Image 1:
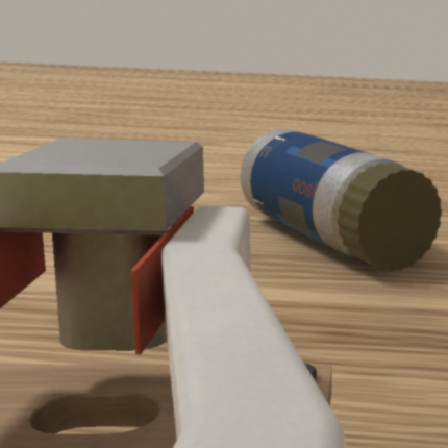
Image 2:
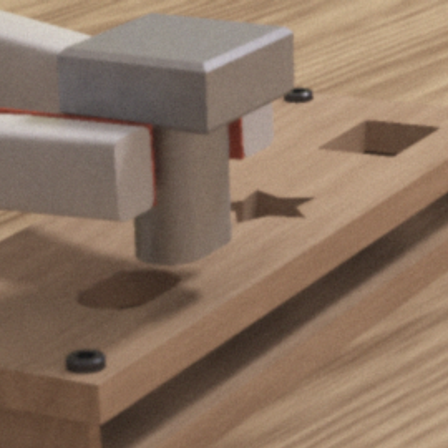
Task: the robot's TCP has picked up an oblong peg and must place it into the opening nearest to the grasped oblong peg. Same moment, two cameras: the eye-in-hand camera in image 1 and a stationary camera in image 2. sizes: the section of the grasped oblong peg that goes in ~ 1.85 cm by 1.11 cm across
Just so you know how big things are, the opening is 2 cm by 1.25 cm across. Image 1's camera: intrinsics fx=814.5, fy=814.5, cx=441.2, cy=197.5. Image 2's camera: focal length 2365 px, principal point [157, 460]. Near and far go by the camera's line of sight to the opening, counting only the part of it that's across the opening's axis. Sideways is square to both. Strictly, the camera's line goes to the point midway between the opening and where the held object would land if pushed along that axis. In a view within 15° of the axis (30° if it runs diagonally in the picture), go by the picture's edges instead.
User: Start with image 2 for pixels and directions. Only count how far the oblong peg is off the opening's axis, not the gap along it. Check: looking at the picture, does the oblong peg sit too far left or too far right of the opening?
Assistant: Too far right
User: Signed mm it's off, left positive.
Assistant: -9.2 mm
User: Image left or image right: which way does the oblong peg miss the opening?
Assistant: Image right
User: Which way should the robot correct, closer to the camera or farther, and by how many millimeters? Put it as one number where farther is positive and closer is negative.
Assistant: +6.2 mm
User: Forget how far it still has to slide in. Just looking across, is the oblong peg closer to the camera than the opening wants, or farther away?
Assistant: closer
